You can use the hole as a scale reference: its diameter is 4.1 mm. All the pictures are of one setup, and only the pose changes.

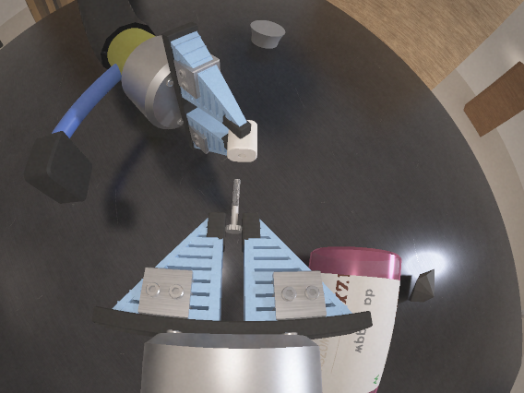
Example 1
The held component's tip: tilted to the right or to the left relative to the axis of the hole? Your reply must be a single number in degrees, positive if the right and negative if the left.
1

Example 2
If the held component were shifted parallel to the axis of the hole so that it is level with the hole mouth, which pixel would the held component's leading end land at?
(238,153)

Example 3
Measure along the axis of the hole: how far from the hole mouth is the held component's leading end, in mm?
14.7 mm

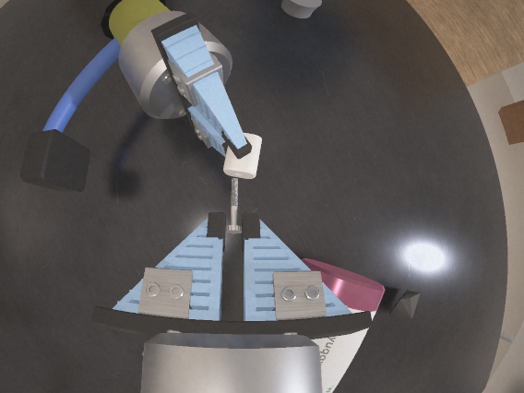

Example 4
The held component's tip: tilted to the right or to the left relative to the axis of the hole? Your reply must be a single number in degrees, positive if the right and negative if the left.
-8

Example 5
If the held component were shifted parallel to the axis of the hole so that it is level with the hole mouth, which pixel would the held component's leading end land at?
(235,173)

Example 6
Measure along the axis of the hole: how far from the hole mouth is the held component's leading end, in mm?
2.6 mm

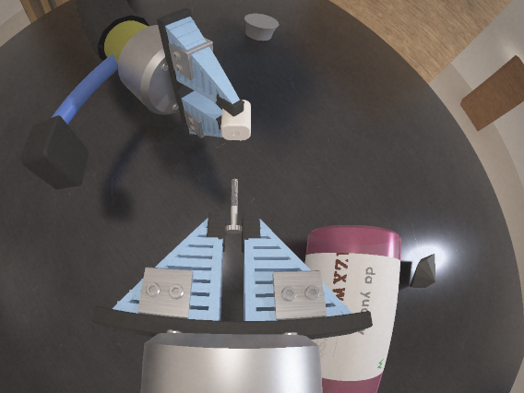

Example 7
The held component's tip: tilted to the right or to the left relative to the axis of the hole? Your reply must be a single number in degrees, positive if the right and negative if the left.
0

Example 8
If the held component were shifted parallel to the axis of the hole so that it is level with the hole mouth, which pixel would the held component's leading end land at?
(236,136)

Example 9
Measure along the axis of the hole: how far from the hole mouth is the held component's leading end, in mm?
25.1 mm

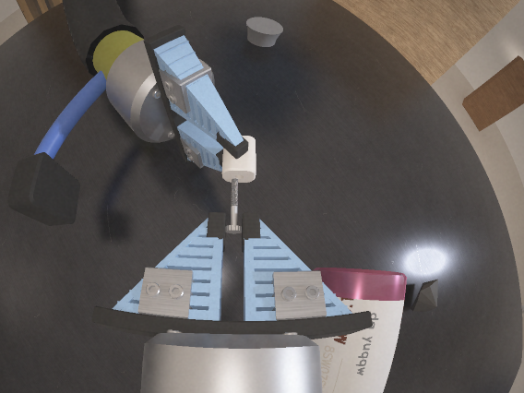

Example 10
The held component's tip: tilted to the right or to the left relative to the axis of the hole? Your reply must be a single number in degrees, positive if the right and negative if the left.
0

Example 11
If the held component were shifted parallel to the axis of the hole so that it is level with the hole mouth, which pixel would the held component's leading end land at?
(234,179)

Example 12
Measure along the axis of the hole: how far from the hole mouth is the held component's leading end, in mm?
0.2 mm

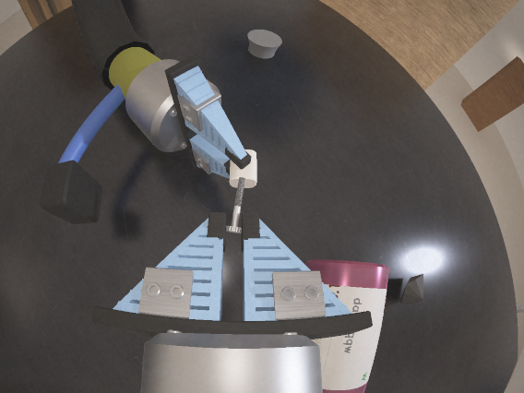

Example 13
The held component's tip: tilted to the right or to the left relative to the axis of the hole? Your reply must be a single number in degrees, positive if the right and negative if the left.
8

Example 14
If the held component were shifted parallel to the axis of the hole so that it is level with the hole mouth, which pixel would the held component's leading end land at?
(242,163)

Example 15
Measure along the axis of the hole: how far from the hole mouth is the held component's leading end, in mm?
7.4 mm

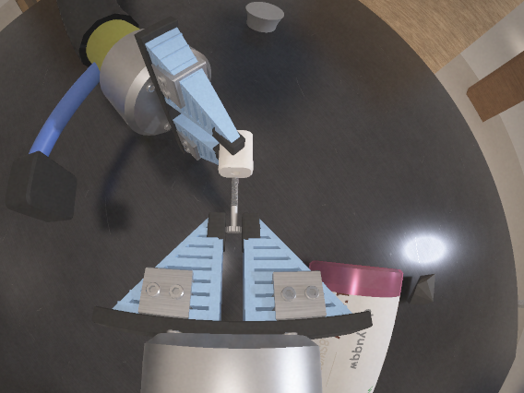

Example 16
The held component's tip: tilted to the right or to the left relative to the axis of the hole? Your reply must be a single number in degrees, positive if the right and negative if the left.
0

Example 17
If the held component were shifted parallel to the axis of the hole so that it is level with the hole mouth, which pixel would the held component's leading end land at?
(235,175)

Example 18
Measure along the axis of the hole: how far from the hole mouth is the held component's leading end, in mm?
1.2 mm

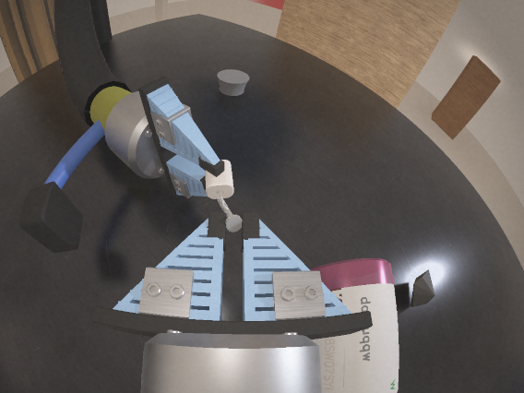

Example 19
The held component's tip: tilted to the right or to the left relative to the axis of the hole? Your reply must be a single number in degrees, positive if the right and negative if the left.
-12

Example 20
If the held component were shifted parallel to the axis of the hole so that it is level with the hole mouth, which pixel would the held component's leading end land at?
(218,185)

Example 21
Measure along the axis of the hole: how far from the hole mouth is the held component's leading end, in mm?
8.9 mm
